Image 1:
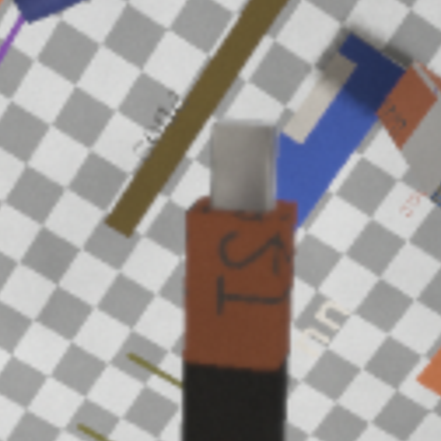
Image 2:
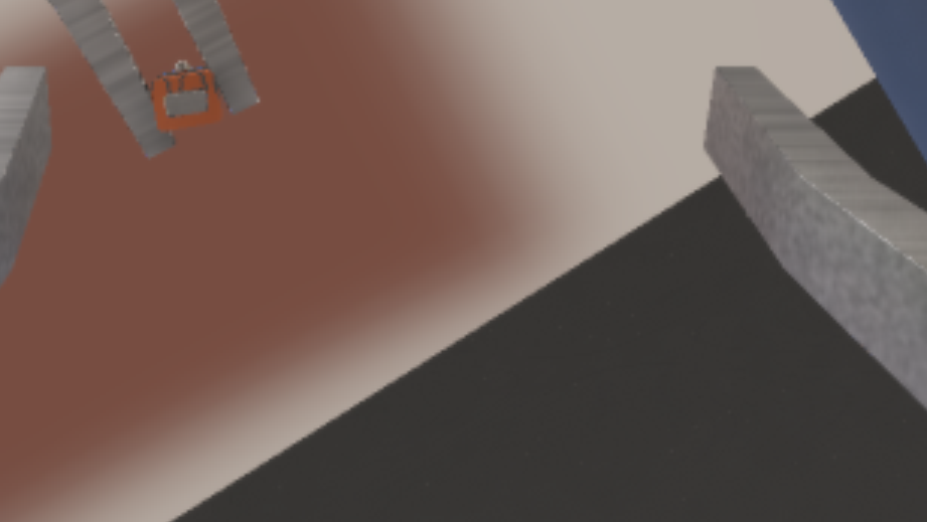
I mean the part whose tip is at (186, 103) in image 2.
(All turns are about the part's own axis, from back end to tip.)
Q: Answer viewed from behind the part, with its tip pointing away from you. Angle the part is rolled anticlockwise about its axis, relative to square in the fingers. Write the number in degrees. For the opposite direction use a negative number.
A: 18
